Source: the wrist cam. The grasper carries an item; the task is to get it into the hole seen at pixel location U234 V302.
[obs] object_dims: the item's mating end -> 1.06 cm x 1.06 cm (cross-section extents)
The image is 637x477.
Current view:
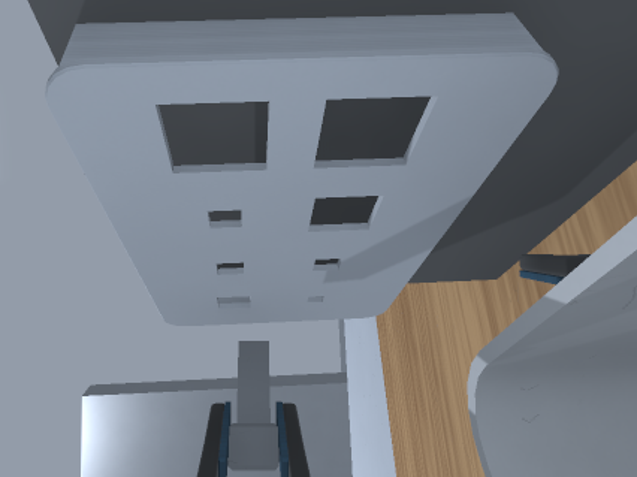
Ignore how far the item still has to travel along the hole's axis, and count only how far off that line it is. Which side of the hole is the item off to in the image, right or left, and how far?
Right, 6.4 mm

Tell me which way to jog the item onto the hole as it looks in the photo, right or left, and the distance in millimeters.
Left, 6.4 millimeters

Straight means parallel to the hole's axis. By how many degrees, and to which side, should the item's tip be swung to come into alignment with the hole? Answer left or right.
3 degrees, left

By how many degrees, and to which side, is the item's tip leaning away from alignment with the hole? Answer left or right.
3 degrees, right

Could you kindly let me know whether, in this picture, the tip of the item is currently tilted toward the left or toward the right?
The tip is tilted toward the right.

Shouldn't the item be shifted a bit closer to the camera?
Yes
